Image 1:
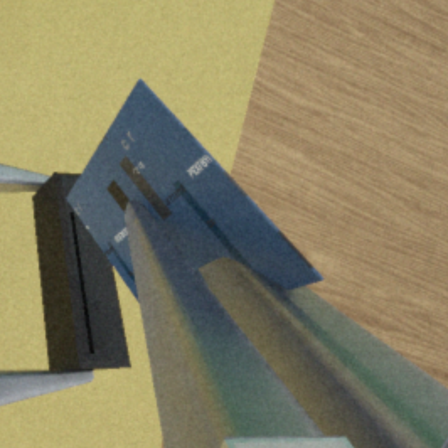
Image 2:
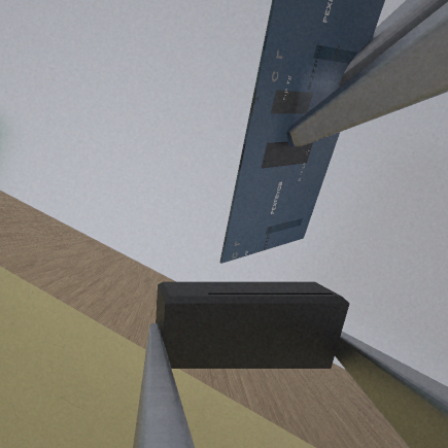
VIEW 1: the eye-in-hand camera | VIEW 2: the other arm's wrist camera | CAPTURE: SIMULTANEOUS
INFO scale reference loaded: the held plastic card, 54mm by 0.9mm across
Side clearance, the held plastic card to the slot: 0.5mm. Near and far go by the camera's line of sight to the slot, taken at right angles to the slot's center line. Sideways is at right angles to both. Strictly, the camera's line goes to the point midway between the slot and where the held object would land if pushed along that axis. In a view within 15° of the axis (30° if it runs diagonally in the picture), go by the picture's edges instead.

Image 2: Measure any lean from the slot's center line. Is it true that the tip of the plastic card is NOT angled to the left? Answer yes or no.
no

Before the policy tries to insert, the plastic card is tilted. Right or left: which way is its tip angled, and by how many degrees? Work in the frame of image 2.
Left, 5 degrees

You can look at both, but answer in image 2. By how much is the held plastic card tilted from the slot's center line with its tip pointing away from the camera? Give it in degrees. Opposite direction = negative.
8

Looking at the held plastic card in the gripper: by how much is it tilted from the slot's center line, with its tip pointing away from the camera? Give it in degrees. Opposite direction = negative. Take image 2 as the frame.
8

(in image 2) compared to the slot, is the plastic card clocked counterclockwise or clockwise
counterclockwise

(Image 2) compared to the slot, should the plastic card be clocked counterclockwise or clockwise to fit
clockwise

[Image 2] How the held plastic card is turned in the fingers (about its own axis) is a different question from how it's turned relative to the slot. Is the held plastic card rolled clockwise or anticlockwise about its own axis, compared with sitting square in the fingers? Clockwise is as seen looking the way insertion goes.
Anticlockwise

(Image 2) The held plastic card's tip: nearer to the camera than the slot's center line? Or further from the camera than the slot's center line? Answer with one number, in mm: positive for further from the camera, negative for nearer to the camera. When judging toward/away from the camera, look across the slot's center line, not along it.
1.2

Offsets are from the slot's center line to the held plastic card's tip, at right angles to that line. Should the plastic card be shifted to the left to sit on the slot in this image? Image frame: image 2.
No

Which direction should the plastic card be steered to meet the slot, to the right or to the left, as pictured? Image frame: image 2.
It should be steered to the right.

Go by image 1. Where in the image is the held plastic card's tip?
(108, 258)

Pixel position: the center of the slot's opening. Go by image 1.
(81, 277)

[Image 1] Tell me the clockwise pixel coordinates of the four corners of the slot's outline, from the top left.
(70, 213), (73, 213), (94, 352), (89, 352)

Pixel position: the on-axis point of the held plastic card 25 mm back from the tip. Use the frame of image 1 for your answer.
(130, 240)

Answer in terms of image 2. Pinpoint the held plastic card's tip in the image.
(265, 249)

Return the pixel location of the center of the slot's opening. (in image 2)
(270, 293)

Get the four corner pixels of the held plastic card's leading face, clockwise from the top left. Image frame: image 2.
(222, 262), (299, 238), (301, 239), (223, 263)

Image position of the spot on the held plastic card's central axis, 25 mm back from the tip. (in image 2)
(281, 191)

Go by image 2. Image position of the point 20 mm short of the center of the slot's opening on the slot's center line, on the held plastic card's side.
(278, 249)

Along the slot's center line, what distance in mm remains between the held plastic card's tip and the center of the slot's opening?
19.1 mm

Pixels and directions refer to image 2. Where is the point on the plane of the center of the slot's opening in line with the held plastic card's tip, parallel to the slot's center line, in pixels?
(258, 290)

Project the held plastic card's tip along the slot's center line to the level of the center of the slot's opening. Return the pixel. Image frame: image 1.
(87, 268)
